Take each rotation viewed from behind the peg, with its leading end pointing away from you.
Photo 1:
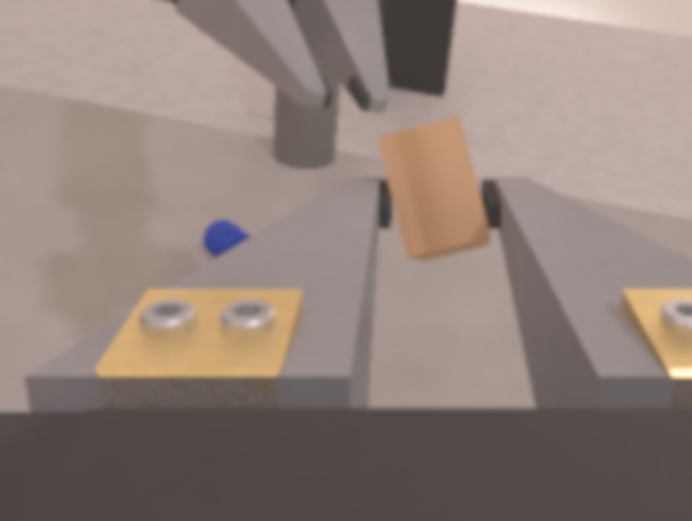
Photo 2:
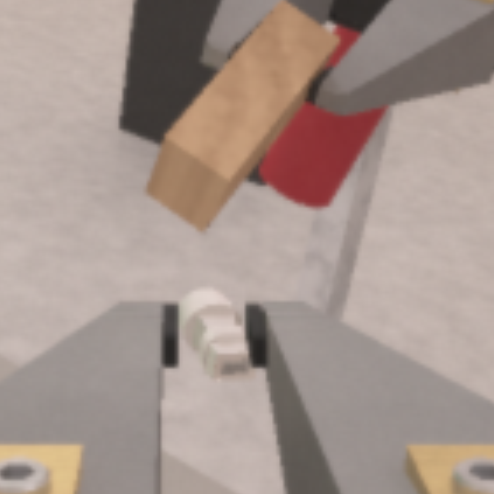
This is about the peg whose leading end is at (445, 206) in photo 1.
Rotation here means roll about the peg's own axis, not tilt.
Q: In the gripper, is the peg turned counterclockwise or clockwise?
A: counterclockwise

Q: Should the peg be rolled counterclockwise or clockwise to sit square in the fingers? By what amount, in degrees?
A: 14 degrees clockwise
